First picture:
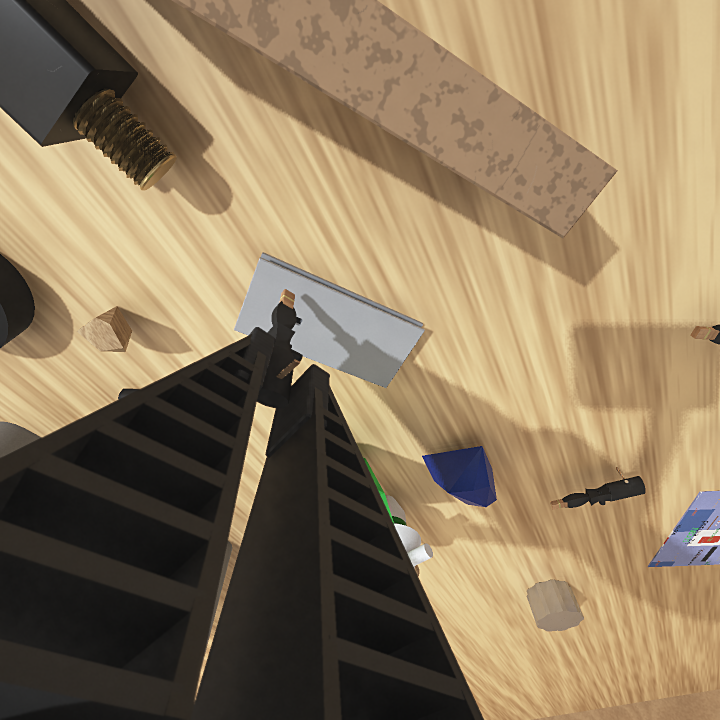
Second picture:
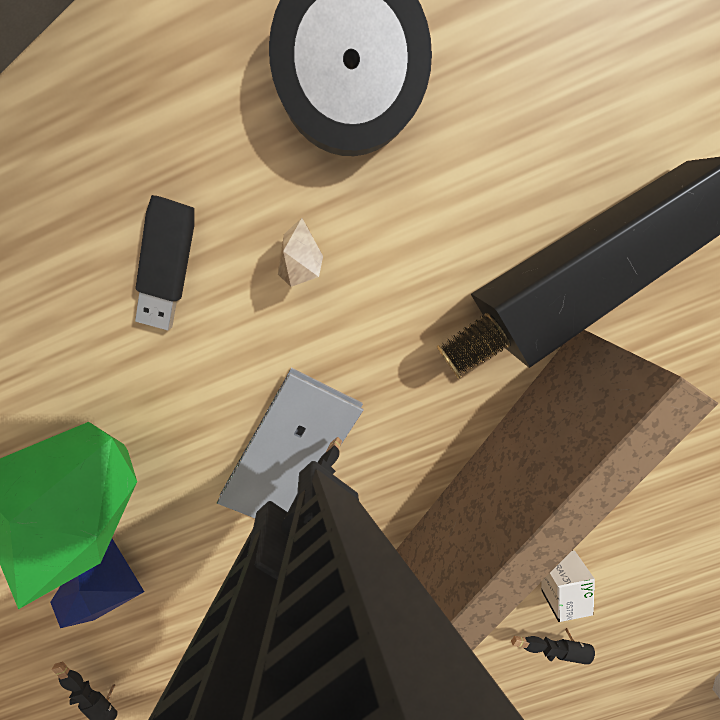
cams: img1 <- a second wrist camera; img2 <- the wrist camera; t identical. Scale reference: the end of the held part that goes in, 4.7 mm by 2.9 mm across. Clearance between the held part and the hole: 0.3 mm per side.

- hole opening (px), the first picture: (295, 320)
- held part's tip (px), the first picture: (288, 293)
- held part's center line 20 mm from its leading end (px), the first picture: (281, 332)
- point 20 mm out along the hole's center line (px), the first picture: (289, 346)
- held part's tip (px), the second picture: (336, 441)
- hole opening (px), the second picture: (299, 431)
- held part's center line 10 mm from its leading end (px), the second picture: (330, 455)
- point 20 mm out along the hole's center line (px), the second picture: (295, 459)
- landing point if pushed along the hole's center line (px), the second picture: (336, 432)
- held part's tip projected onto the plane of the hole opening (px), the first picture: (290, 285)

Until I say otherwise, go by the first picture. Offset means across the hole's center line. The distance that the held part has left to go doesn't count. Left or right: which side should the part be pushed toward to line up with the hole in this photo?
right

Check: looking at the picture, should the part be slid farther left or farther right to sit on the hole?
Farther right

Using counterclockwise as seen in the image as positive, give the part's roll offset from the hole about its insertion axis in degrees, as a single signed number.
-15

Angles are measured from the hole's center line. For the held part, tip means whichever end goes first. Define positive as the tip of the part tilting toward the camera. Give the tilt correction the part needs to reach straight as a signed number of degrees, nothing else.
-14

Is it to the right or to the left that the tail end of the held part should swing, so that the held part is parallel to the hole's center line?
left

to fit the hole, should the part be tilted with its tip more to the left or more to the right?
right

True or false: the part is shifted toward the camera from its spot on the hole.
True

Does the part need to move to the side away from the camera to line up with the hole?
Yes

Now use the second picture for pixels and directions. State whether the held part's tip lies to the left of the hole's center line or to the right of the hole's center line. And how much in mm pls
15.3 mm right

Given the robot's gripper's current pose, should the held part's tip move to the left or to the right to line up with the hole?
left
